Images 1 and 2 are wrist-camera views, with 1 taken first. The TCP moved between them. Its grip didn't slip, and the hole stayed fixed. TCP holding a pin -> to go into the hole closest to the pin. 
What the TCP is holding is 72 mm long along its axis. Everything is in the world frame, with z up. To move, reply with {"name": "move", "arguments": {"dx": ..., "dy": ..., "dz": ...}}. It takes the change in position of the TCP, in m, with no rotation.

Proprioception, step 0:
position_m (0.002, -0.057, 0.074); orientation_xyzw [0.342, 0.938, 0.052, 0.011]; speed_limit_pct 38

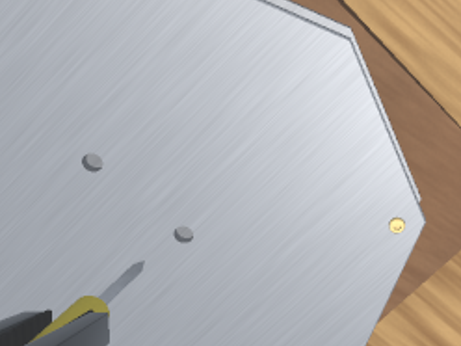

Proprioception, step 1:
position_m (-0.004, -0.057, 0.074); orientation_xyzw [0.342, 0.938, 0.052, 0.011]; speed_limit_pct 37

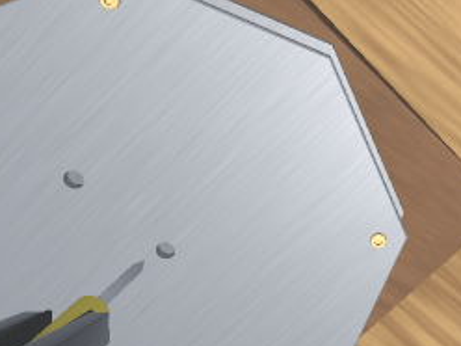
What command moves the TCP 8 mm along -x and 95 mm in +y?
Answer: {"name": "move", "arguments": {"dx": -0.008, "dy": 0.095, "dz": 0.000}}
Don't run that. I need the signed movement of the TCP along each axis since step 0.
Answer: (-0.006, 0.000, 0.000)
